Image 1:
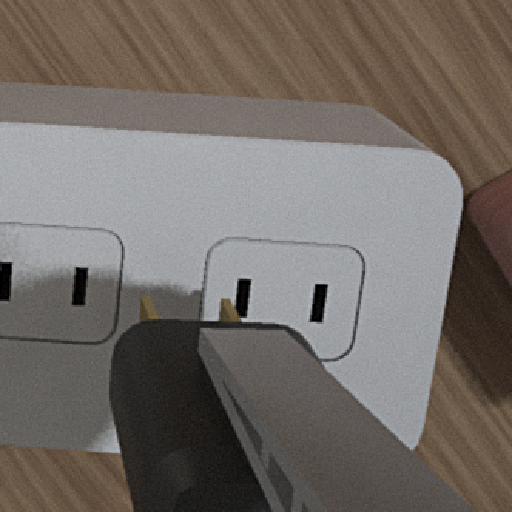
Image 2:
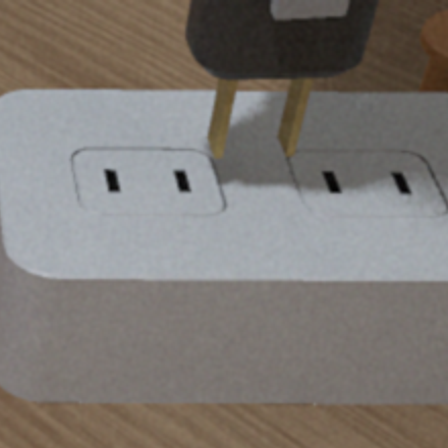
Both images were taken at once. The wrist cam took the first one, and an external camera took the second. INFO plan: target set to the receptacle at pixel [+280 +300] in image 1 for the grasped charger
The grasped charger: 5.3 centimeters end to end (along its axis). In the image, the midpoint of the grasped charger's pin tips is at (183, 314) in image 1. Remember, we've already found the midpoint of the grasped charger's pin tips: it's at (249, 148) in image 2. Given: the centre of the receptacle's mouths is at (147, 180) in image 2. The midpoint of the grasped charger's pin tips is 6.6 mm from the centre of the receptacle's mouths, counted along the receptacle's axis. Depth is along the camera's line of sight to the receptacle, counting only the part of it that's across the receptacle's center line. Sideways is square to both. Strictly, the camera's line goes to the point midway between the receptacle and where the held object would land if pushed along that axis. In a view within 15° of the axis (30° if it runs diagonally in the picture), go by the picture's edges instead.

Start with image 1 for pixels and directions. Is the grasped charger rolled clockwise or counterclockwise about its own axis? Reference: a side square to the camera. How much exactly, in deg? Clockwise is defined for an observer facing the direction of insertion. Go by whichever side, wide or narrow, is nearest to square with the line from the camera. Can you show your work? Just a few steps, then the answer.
Across its tip, its midline runs from (139, 312) to (227, 315)
Square to the camera, that would run from (142, 329) to (225, 298)
So it's rolled about 25° clockwise
So: clockwise, 25°

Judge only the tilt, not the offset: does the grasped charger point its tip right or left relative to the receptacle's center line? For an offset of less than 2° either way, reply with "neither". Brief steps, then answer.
Tip at (183, 314)
30 mm back along its center line: (226, 418)
If it were straight, that would be at (222, 417)
The difference has a component of 3.3 px right
At about 7.57 px/mm, that's 3.3 / 7.57 = 0.4 mm
Its back end leans asin(0.4 / 30) = 1° that way, so its tip points left
So: neither

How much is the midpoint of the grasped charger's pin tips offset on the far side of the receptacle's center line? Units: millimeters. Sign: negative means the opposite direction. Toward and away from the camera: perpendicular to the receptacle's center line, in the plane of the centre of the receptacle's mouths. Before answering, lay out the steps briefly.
Image 1: tip at (183, 314), receptacle at (280, 300)
Image 2: tip at (249, 148), receptacle at (147, 180)
Let g be the gap along the axis, d the offset away from image 1's camera, and s the offset to the right in image 1
s ≈ -15.2 mm
In image 1 it looks -5.2 mm out along the axis: 0.49 g + 0.87 d + 0.08 s = -5.2
In image 2 it looks 8.1 mm out along the axis: 0.83 g + 0.39 d - 0.39 s = 8.1
Solving: g = 6.5 mm, d = -8.2 mm
So: -8.2

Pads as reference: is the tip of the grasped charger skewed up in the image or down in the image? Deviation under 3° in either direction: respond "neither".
neither

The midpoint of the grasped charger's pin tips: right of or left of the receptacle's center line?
left
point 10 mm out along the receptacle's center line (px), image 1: (297, 328)
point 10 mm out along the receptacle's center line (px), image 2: (156, 132)
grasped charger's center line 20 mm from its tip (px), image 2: (272, 45)
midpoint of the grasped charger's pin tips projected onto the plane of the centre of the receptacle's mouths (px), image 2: (242, 180)
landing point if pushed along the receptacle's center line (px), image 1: (176, 296)
